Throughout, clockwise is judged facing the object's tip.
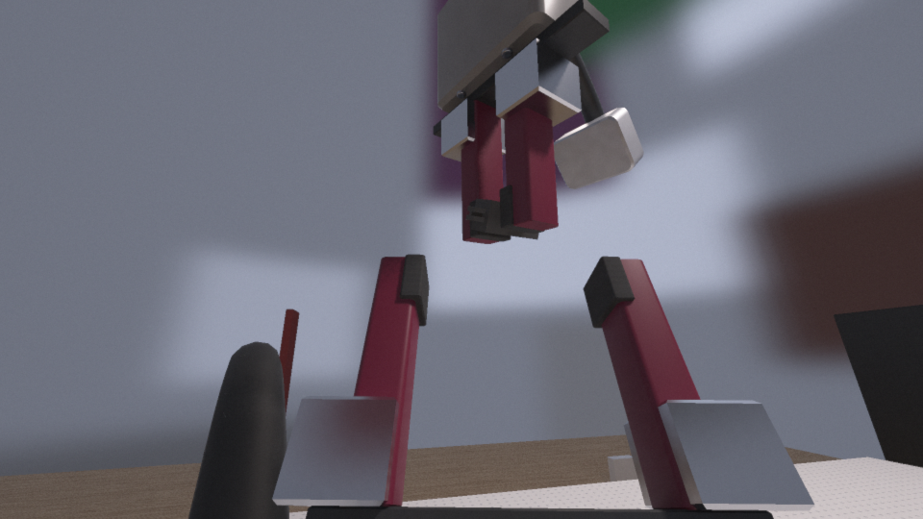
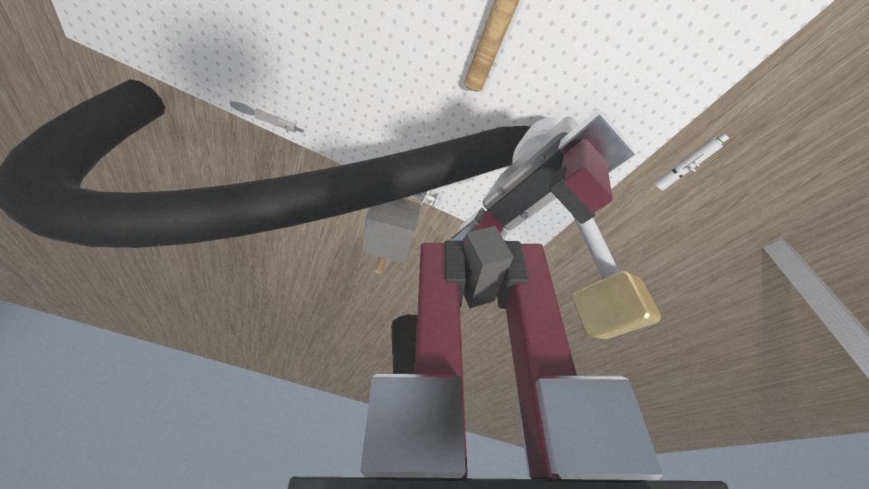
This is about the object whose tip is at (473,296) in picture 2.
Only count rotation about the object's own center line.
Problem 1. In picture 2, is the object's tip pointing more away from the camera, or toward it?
away
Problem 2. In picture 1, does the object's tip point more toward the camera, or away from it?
toward
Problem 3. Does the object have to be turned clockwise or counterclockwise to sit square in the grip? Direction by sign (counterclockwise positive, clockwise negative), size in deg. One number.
+19
